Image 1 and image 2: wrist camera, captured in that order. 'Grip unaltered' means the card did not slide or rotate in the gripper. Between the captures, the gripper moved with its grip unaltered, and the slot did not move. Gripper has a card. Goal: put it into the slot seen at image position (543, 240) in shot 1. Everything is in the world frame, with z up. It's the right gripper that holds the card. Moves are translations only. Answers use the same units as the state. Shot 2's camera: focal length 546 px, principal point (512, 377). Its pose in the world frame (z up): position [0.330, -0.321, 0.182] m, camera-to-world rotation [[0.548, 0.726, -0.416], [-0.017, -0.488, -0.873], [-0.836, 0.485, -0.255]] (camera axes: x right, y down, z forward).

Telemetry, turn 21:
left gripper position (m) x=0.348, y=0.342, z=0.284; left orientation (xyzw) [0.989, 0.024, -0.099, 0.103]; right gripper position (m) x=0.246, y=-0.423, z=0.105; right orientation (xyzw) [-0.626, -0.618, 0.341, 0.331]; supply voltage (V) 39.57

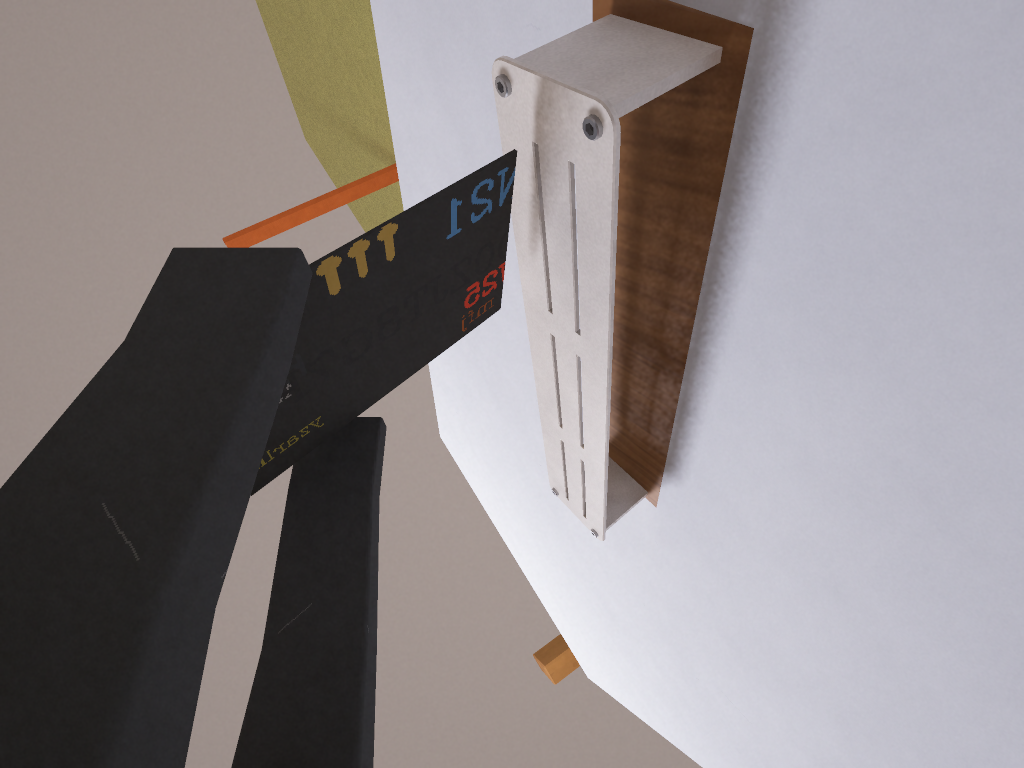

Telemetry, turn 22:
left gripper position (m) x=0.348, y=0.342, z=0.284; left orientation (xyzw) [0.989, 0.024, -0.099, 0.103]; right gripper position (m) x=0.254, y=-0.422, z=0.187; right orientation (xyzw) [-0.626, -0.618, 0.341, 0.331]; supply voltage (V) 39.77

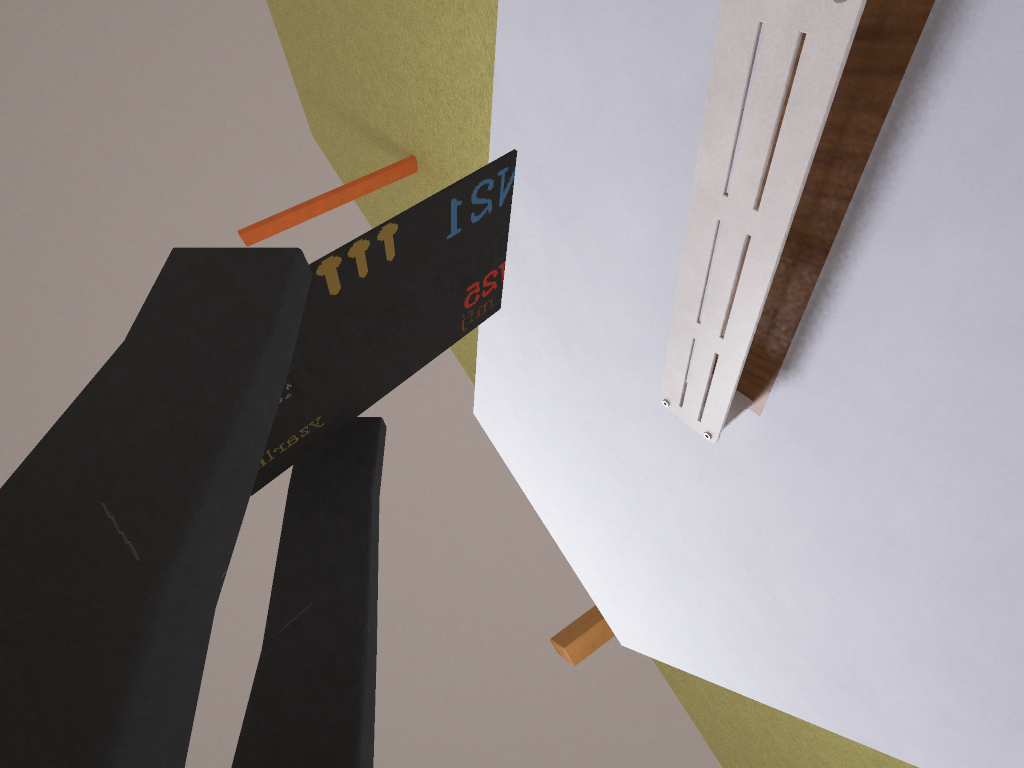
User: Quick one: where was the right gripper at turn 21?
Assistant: x=0.246, y=-0.423, z=0.105
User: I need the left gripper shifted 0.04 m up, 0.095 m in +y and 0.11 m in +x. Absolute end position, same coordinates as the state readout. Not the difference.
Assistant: x=0.458, y=0.437, z=0.324
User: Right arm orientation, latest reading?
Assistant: [-0.626, -0.618, 0.341, 0.331]
